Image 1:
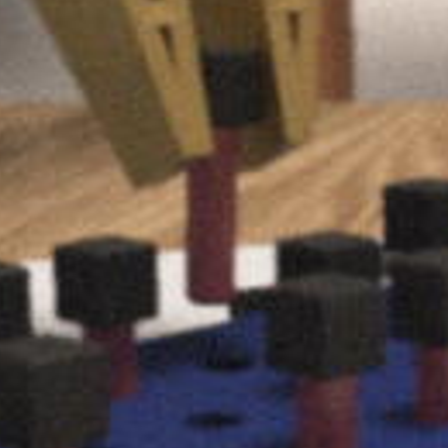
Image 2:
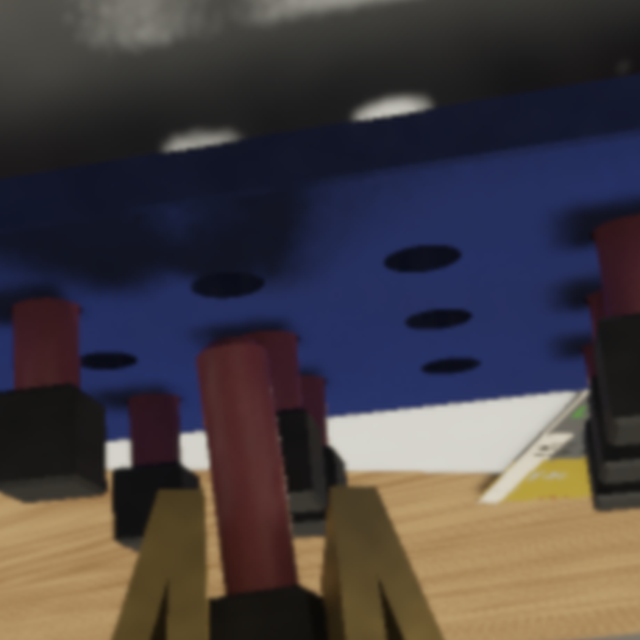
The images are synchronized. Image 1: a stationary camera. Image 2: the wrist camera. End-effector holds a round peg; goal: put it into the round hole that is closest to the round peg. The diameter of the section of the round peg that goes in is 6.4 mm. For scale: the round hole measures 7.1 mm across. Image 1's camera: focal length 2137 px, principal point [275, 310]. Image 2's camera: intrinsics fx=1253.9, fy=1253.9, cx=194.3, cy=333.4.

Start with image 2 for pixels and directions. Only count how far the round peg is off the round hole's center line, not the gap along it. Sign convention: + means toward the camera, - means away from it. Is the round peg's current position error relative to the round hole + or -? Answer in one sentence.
The error is +.

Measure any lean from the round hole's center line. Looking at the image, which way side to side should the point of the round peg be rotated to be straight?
Right
